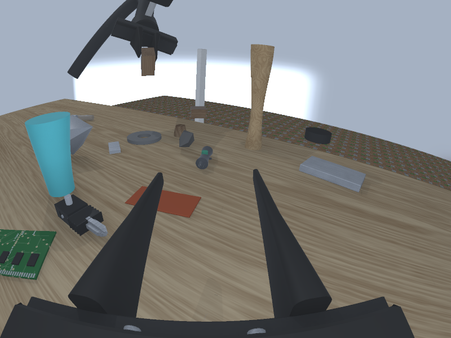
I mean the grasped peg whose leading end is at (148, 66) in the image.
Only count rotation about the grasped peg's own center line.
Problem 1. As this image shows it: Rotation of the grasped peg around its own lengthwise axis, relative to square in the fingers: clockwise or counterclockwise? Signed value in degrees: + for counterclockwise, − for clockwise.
21
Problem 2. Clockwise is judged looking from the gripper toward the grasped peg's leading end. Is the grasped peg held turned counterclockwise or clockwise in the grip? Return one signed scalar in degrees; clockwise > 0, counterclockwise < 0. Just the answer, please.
21
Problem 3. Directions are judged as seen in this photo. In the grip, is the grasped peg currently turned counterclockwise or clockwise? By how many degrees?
21 degrees counterclockwise
